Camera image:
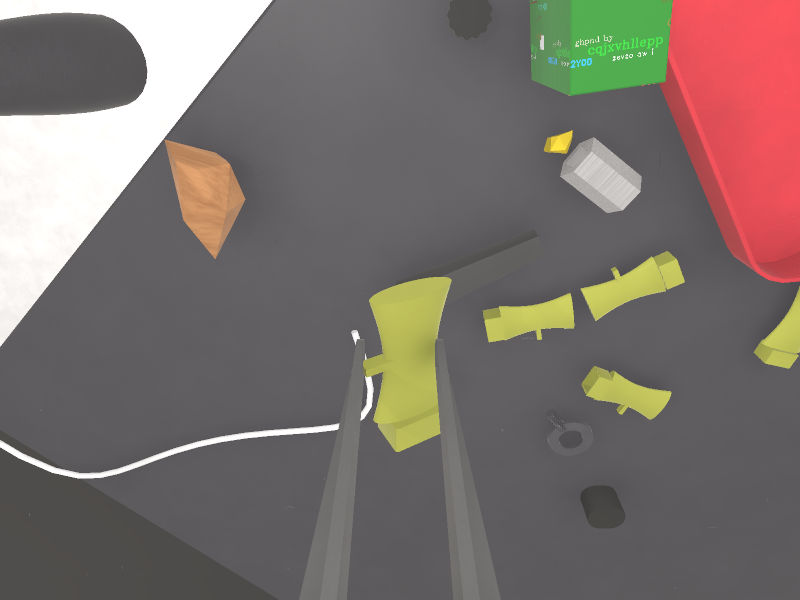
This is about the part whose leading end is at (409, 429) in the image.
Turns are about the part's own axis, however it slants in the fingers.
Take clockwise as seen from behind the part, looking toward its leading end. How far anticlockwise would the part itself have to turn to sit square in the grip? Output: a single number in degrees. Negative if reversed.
-29

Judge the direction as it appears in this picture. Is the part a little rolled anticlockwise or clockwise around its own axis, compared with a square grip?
anticlockwise

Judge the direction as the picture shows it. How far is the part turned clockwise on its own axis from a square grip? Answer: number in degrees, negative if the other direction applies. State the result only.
-29
